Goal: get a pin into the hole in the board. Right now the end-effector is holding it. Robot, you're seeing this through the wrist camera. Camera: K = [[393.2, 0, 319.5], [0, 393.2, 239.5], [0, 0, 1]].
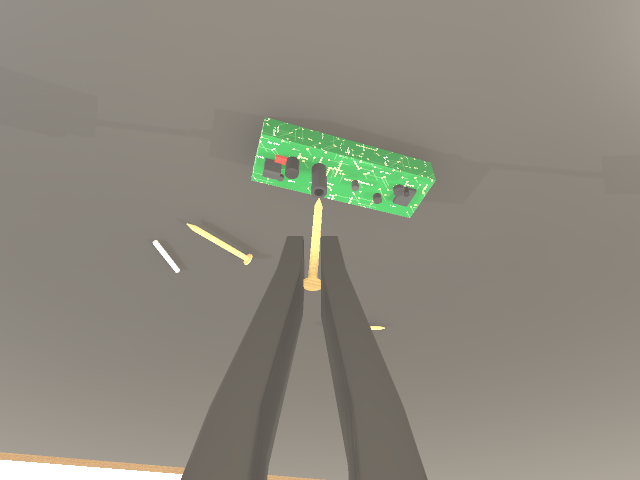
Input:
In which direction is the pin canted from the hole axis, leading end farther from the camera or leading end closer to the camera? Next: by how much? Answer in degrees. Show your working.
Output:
If it were straight, the pin would be seen about 42° from end-on
It's seen about 44° from end-on
Its tail end leans 44 - 42 = 2° farther from the camera, so its leading end points closer to the camera
So: closer, 2°
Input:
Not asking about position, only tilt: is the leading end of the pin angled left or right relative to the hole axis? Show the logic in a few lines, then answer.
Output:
Leading end at (319,198)
30 mm back along its center line: (314,250)
If it were straight, that would be at (319,248)
The difference has a component of 4.1 px left
At about 2.5 px/mm, that's 4.1 / 2.5 = 1.6 mm
Its tail end leans asin(1.6 / 30) = 3° that way, so its leading end points right
So: right
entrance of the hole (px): (319,192)
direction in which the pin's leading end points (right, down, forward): [0.05, -0.77, 0.64]
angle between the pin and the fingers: 18°
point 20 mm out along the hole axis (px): (318,224)
